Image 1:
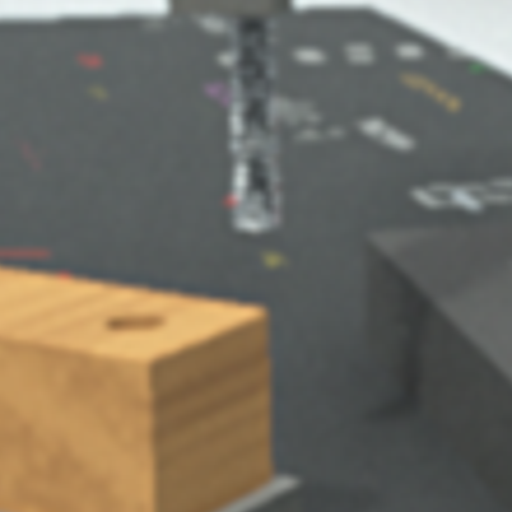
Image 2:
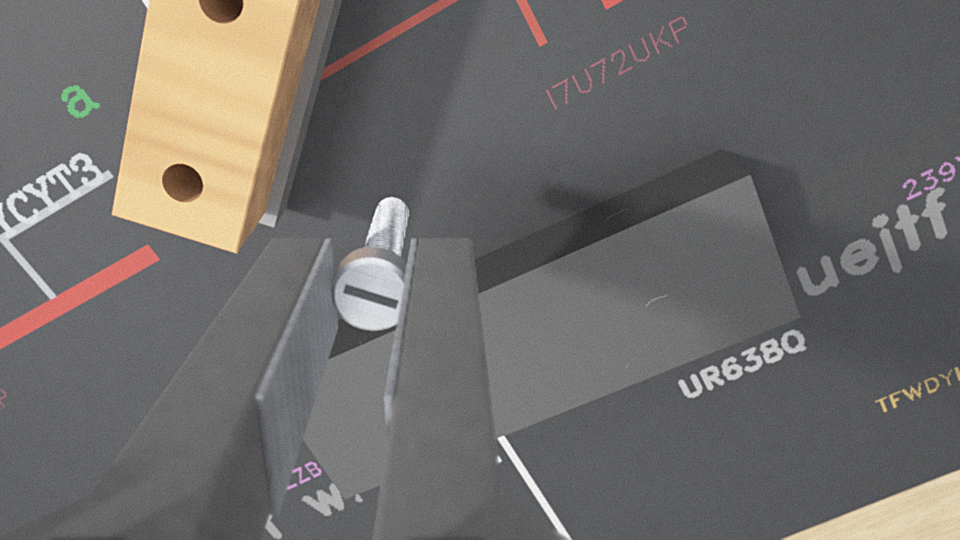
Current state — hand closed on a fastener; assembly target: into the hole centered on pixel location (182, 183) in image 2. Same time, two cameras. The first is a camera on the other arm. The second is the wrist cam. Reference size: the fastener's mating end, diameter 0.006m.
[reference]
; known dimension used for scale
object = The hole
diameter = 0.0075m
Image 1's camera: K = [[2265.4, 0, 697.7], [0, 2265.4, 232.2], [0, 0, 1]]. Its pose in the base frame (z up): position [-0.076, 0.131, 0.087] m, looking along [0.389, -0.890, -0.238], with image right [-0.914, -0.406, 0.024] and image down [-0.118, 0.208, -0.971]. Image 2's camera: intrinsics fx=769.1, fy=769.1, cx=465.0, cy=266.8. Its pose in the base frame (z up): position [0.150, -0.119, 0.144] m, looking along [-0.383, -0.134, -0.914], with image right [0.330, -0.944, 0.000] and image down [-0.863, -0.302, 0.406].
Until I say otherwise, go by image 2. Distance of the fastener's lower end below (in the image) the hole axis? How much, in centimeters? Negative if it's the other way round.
0.4
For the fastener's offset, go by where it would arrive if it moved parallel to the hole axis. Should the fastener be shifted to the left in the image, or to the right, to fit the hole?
It should be shifted to the left.
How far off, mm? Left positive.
-39 mm
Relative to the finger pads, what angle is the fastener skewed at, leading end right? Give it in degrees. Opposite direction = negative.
0
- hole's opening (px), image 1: [135, 322]
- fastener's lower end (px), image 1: [257, 225]
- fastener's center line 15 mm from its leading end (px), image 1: [254, 118]
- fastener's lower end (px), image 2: [392, 212]
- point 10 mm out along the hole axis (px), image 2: [163, 201]
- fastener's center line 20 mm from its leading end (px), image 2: [381, 255]
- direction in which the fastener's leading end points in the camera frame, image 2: [0.00, -0.41, 0.91]
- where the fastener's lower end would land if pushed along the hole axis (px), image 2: [394, 206]
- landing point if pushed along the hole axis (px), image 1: [257, 247]
